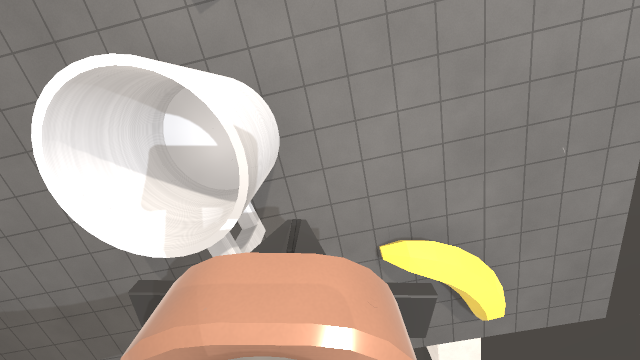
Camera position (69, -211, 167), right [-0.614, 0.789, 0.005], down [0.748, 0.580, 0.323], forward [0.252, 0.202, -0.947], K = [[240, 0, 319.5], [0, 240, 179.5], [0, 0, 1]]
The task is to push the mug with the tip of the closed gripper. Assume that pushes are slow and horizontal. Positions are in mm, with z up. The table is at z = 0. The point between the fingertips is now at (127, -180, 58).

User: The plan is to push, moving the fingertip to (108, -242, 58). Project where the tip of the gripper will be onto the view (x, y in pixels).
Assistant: (208, 126)

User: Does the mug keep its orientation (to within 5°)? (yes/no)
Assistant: no

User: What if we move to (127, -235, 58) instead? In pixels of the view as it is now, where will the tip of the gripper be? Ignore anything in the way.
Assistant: (201, 167)

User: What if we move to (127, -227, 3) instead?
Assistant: (248, 152)
